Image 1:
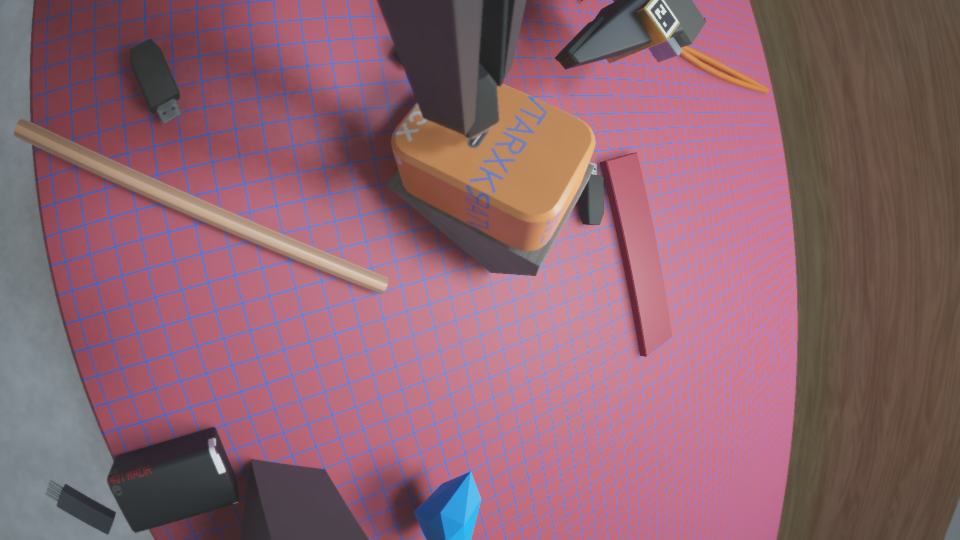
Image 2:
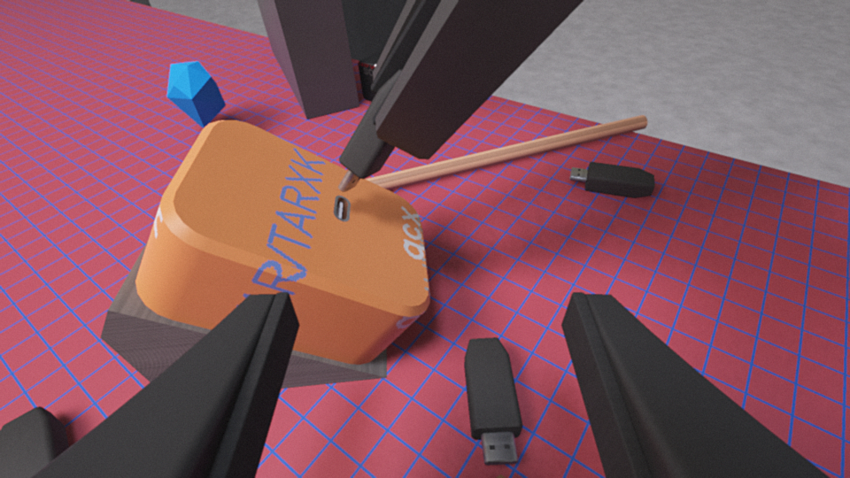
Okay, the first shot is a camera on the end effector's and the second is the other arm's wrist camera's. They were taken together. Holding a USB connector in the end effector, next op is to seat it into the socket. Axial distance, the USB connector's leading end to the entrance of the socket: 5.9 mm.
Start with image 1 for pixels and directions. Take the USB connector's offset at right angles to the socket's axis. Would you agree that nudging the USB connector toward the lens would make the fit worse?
Yes
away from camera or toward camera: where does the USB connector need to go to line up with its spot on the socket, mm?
away from camera, 2 mm
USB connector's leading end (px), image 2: (346, 186)
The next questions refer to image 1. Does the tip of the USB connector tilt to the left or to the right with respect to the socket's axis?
Right
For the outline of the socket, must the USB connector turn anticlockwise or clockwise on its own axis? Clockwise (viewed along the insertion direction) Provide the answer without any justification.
Anticlockwise
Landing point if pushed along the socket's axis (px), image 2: (336, 201)
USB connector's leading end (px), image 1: (479, 132)
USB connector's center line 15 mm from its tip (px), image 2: (374, 141)
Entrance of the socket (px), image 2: (342, 208)
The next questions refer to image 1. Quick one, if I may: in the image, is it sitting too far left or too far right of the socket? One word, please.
right
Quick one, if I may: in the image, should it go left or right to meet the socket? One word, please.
left
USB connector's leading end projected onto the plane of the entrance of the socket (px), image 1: (479, 142)
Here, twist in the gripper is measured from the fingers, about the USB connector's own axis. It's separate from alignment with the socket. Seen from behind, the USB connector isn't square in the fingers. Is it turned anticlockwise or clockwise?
clockwise
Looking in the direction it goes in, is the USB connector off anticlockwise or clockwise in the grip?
clockwise
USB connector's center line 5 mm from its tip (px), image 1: (478, 124)
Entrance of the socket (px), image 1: (477, 136)
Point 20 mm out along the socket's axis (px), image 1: (477, 101)
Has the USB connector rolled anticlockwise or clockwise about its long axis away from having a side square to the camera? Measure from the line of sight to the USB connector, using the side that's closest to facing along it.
Anticlockwise
